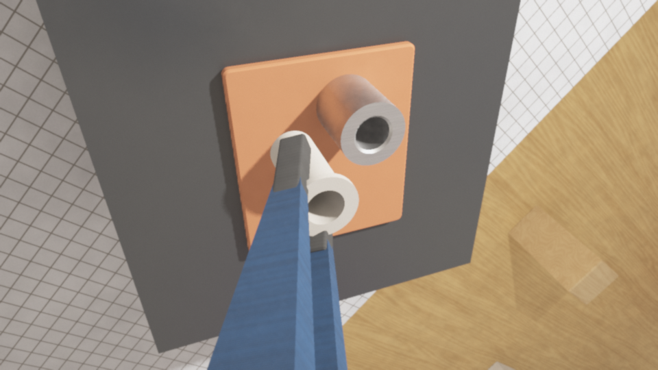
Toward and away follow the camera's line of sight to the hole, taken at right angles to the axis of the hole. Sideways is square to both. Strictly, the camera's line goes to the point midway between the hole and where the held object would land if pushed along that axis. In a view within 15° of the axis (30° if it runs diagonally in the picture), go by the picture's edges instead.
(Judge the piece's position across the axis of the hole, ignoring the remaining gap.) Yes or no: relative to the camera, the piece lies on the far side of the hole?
No
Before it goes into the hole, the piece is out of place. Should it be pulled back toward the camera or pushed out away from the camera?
Pushed out
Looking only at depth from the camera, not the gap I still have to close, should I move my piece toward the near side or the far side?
Toward the far side.
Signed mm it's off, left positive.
25.6 mm
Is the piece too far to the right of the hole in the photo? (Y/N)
N
